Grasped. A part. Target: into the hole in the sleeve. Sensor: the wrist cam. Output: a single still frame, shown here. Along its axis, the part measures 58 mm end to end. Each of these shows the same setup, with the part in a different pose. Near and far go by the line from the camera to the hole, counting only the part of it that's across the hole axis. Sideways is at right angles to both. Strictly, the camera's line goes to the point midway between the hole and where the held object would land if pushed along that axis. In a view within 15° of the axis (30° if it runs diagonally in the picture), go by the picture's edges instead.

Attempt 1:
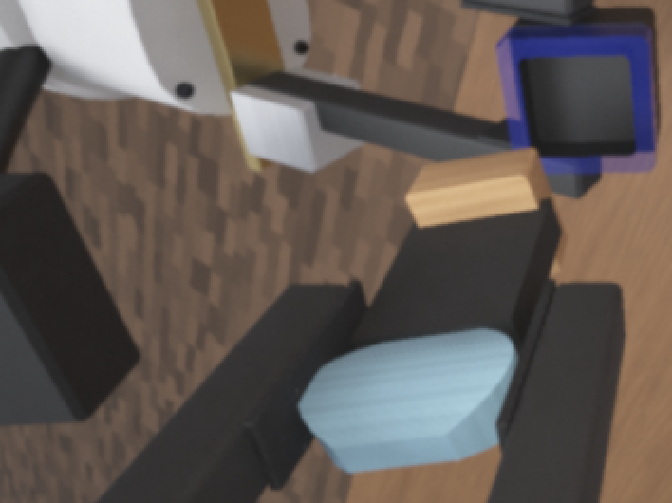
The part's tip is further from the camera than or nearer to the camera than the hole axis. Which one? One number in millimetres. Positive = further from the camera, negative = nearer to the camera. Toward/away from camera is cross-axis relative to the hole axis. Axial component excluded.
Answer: 16

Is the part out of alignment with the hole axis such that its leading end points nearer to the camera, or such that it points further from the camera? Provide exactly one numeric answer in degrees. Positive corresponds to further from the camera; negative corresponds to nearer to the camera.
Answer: -3

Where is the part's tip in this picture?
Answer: (498, 201)

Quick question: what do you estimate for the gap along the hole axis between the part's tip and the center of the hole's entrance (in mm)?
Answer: 22 mm

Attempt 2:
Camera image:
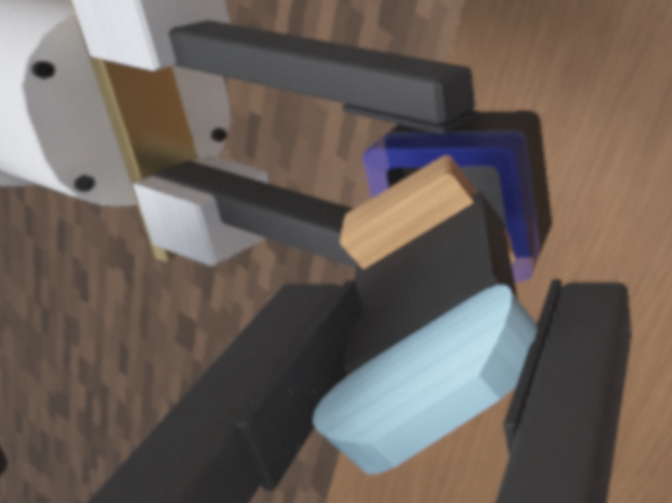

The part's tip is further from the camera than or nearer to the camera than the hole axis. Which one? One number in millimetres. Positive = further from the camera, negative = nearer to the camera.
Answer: -3

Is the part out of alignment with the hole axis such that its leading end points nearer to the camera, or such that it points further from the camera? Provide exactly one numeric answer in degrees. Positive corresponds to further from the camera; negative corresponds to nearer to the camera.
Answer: 14

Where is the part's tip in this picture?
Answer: (430, 225)

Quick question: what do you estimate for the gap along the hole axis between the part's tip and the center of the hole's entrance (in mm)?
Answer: 10 mm

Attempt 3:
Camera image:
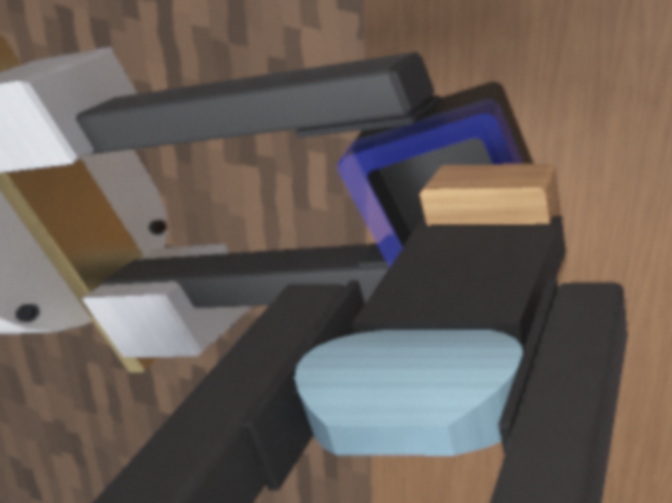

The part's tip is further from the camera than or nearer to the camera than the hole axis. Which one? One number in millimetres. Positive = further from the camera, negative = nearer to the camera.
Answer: -4

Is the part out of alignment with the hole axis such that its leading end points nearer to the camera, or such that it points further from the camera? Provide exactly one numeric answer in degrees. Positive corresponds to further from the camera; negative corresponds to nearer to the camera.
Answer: -7

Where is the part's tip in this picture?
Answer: (506, 212)

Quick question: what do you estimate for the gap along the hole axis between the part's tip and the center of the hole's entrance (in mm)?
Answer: 6 mm

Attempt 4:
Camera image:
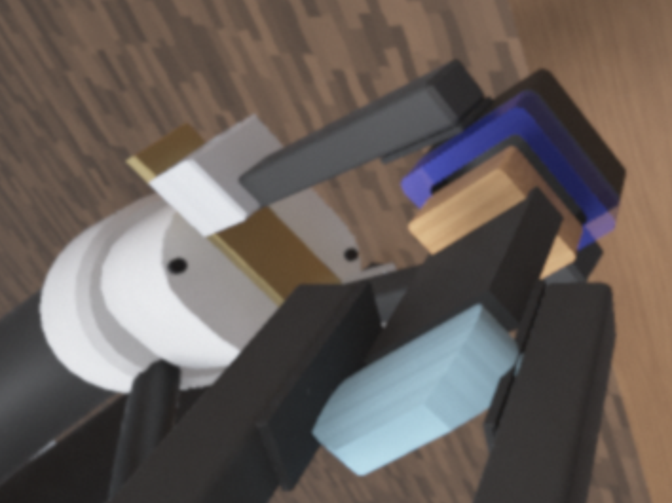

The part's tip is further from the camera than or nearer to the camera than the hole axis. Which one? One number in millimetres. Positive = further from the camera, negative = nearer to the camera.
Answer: 0

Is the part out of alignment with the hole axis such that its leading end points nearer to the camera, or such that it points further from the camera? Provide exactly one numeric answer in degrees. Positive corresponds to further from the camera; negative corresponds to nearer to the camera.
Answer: 0

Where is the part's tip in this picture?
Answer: (507, 212)

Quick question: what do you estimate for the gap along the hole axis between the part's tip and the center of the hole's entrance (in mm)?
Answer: 2 mm

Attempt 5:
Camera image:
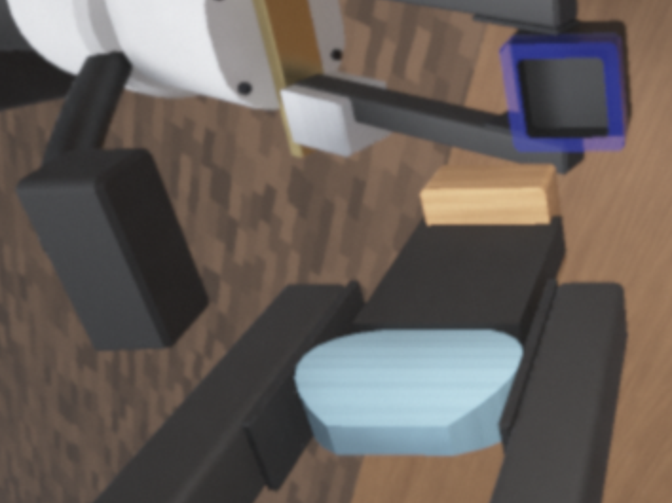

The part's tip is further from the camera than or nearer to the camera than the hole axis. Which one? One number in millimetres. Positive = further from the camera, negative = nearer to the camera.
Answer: 0

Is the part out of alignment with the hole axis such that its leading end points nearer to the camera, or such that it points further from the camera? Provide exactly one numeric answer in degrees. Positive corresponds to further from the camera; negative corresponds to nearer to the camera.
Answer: 0

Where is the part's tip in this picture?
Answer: (506, 212)

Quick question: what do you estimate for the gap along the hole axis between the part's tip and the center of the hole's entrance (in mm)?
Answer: 63 mm

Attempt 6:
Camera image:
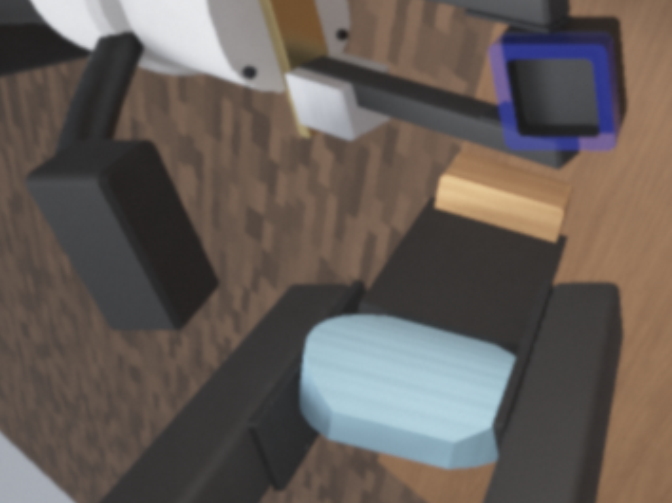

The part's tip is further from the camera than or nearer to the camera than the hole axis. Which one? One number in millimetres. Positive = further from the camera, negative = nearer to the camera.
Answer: -6

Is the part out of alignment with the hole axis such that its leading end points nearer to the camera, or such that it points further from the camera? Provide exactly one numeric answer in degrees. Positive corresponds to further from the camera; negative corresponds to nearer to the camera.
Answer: 5

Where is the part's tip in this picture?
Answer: (506, 212)

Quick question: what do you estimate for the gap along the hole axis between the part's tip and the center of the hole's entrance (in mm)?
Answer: 61 mm

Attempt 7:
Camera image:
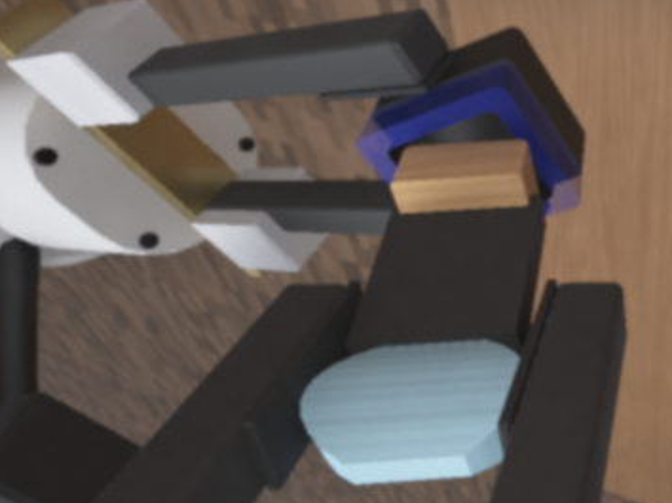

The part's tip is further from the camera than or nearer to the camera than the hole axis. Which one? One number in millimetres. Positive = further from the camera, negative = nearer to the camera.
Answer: 1

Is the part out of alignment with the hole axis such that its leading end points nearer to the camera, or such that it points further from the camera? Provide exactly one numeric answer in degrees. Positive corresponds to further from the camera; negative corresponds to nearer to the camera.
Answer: 0

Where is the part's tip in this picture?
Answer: (479, 186)

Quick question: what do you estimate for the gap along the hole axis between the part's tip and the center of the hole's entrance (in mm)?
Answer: 2 mm

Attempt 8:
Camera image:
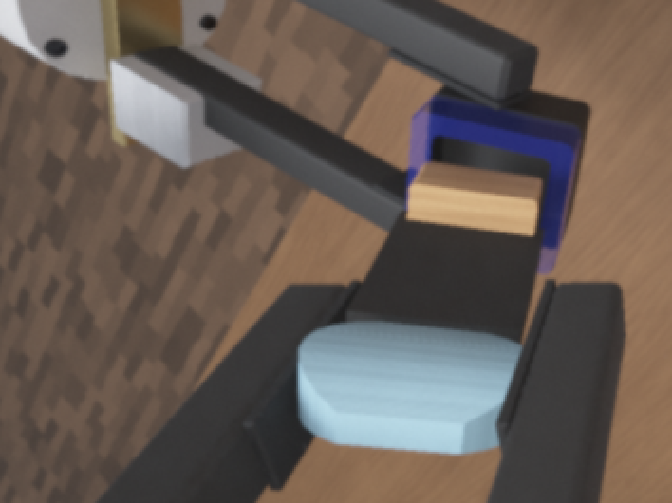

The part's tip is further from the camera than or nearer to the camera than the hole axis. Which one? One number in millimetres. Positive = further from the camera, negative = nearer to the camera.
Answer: 2

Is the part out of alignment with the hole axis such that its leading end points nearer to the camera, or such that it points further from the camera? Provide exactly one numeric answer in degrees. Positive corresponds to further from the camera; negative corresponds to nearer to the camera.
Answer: 5

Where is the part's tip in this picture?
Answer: (479, 218)

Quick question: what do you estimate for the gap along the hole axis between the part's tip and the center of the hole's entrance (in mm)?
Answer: 5 mm
